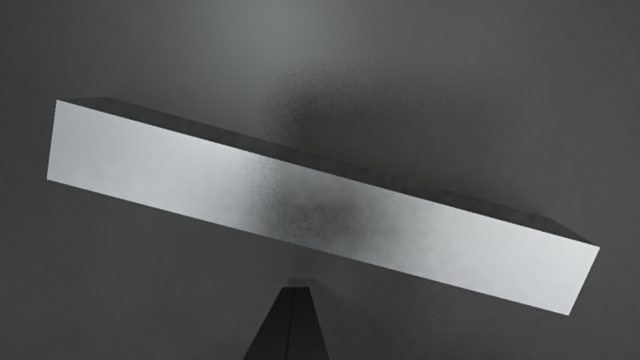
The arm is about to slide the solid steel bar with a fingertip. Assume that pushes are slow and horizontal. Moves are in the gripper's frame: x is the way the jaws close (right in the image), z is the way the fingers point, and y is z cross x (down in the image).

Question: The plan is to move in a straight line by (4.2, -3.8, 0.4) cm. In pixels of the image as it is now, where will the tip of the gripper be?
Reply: (435, 172)

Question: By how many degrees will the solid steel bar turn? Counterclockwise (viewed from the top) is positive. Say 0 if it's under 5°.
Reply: 22

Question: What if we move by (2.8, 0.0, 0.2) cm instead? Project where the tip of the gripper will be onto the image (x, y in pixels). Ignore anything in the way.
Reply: (384, 288)

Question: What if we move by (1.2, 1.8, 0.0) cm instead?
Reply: (336, 338)
